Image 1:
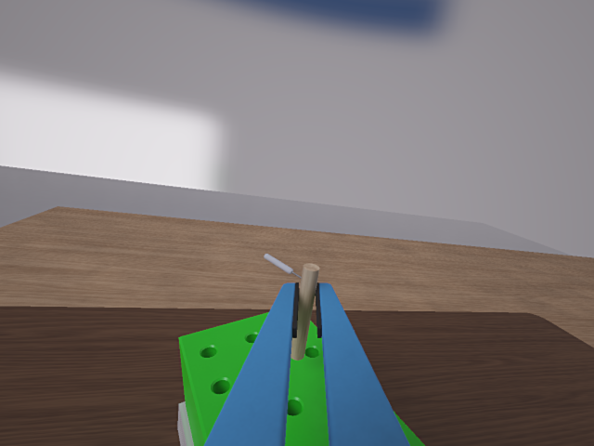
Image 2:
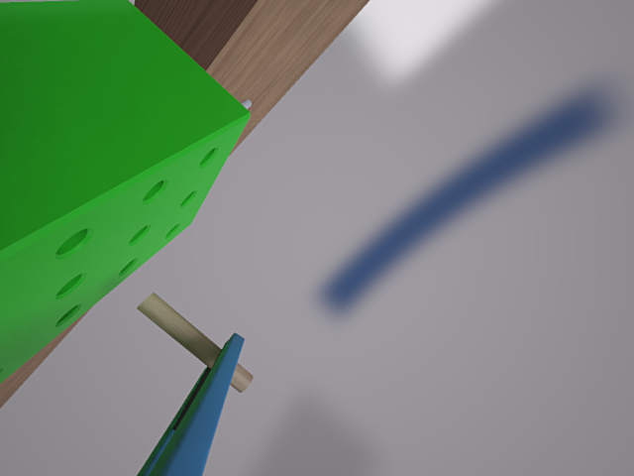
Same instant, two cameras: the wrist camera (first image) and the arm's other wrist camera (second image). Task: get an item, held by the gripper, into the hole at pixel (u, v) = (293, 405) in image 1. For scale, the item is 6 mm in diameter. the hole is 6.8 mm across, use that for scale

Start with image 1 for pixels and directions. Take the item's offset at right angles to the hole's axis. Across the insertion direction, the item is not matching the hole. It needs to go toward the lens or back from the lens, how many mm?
Toward the lens, 12 mm.
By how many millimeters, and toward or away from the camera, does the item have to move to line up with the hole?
12 mm toward the camera.
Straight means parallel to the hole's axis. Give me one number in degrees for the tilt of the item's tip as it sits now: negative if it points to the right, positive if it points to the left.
+5°
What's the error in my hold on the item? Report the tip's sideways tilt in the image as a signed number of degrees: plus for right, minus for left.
-5°
